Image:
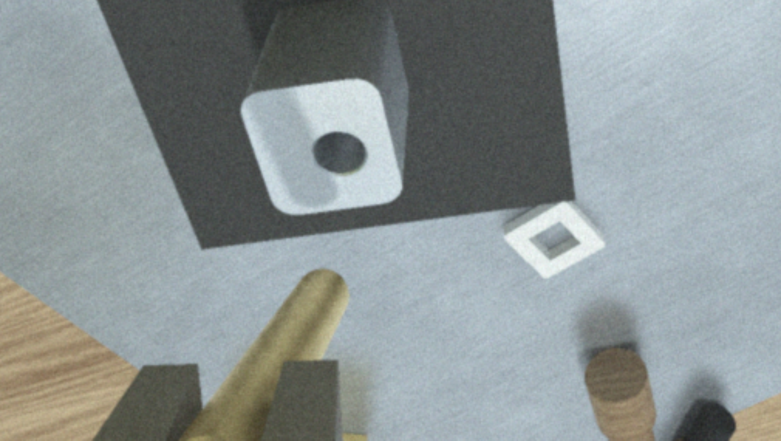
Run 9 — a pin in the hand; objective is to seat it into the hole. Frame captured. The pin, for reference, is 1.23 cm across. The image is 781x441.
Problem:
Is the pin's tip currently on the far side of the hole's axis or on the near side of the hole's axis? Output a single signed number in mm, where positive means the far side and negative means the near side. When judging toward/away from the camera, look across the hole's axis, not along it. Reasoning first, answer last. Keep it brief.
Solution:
Leading end at [322, 295], hole at [339, 154]
Gap along the axis ≈ 31.3 mm
Pushed straight in, it lands at [337, 202]
Its miss has a component of 48.2 px to the far side
Scale that way ≈ 3.04 px/mm
Offset = 48.2 / 3.04 = 15.9 mm
Answer: 15.9
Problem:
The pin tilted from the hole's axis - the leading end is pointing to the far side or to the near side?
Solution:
far side
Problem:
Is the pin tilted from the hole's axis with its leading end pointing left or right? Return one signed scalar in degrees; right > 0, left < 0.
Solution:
7
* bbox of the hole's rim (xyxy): [312, 133, 365, 174]
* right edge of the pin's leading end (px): [348, 300]
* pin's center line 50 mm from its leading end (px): [271, 378]
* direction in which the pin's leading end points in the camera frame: [-0.02, 0.05, 1.00]
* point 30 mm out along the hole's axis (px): [323, 239]
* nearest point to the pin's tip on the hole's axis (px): [322, 244]
